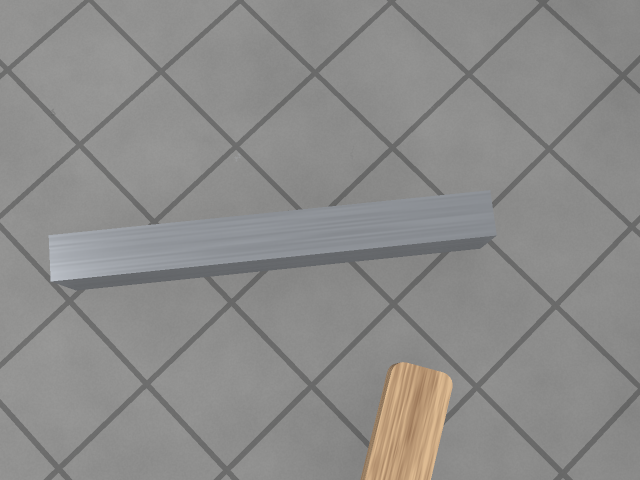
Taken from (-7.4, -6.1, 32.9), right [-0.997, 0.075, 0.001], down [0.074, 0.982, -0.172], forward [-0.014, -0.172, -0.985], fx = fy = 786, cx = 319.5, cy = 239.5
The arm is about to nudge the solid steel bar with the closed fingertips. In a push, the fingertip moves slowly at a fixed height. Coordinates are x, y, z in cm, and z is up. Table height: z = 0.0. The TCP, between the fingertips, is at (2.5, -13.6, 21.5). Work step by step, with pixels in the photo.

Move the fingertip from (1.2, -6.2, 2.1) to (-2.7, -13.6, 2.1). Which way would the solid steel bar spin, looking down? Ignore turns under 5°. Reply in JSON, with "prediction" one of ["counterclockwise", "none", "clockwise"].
Center of mass: (275, 242)
Path: (95, 391) to (187, 197)
Looking along the push, its line passes 3.9 cm left of the center of mass.
Pushing on the left turns it clockwise.
Answer: {"prediction": "clockwise"}
